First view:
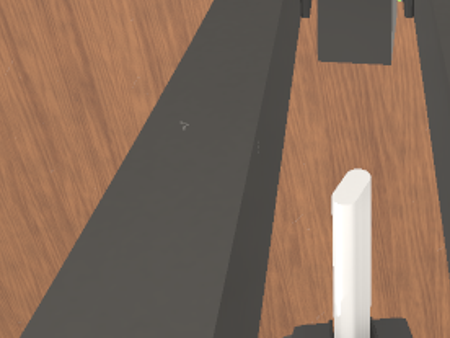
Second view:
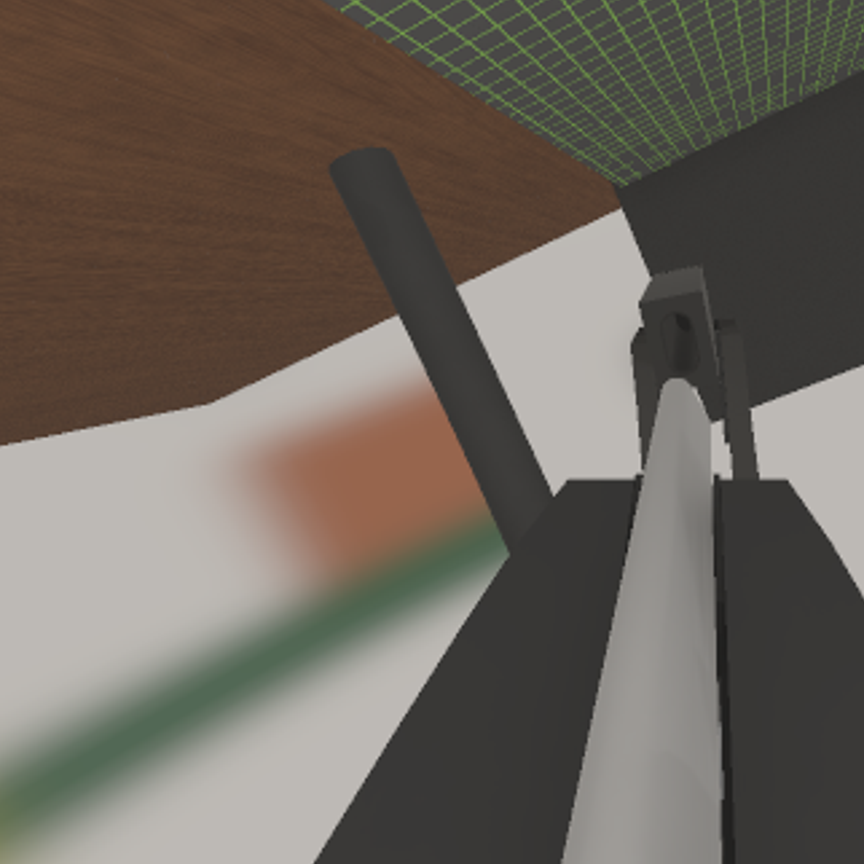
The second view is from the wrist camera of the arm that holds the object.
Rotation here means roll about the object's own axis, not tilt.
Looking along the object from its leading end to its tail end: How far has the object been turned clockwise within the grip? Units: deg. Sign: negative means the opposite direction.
+29
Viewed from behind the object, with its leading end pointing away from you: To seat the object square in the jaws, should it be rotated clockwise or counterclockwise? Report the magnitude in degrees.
clockwise, 29°
